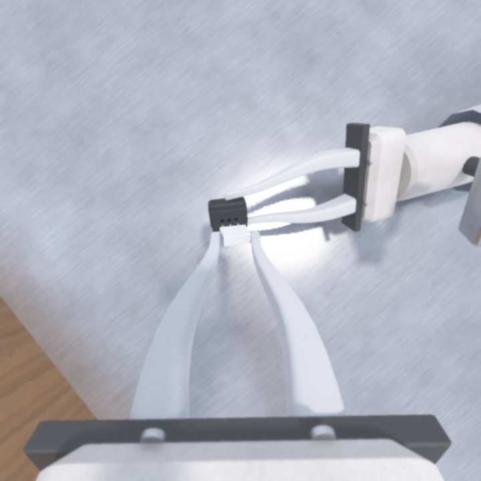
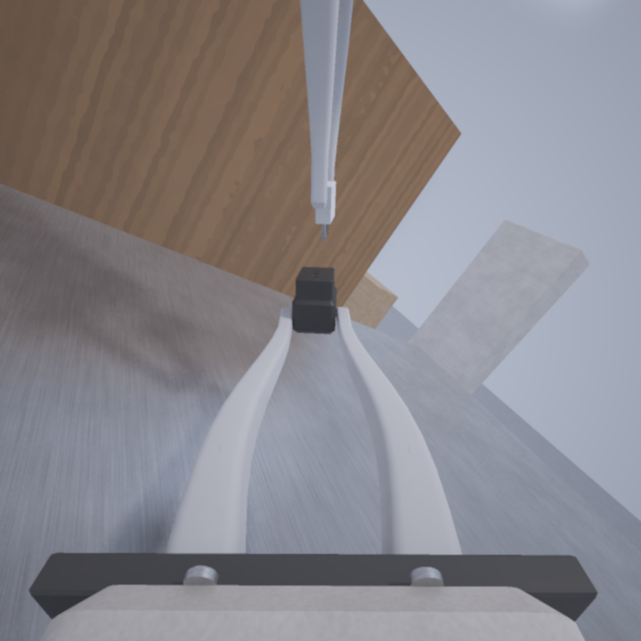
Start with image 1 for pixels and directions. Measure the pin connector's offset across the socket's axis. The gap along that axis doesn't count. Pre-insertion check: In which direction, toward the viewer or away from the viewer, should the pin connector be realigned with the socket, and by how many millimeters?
Away from the viewer, 3.4 mm
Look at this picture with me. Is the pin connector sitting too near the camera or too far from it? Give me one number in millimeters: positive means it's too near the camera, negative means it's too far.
+3.4 mm
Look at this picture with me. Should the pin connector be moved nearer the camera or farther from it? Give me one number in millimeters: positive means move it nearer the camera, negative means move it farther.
-3.4 mm
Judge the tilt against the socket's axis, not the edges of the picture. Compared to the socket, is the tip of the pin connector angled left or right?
Left.
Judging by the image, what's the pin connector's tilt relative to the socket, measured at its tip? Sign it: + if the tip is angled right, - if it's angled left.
-7.8°
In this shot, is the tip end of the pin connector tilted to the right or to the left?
It's tilted to the left.
